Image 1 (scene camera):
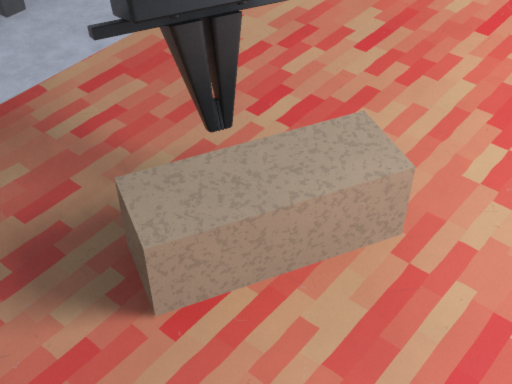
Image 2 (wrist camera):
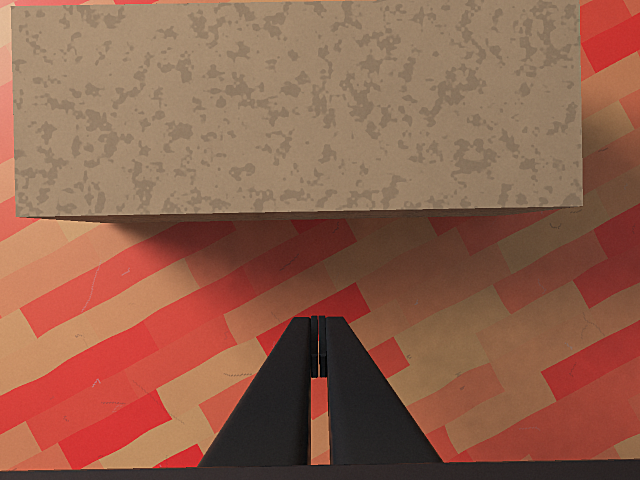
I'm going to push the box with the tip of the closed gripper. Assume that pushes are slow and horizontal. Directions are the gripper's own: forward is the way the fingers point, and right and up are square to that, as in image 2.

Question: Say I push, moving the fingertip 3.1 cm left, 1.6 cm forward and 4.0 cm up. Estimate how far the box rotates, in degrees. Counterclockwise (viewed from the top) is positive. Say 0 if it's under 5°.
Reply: -14

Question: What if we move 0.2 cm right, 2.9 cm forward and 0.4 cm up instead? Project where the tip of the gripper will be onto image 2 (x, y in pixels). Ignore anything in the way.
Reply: (322, 263)
